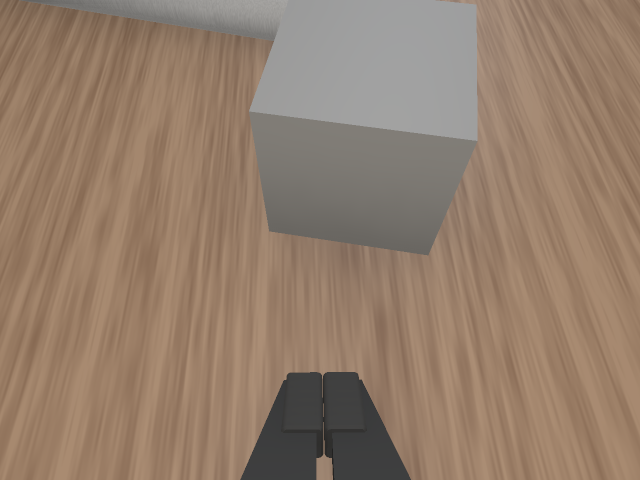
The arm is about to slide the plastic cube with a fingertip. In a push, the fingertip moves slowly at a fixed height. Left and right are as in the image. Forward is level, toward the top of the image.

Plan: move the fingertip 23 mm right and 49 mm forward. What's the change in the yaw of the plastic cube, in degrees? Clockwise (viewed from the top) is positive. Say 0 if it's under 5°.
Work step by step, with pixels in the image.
The push goes from [322, 385] to [401, 211].
In the image, it goes mostly up.
The center of mass is at [364, 127]. Projected to the push's height, it's at [358, 171].
The push's line passes right of the center of mass.
Pushing up, right of the center of mass, turns it counterclockwise.
Answer: -17
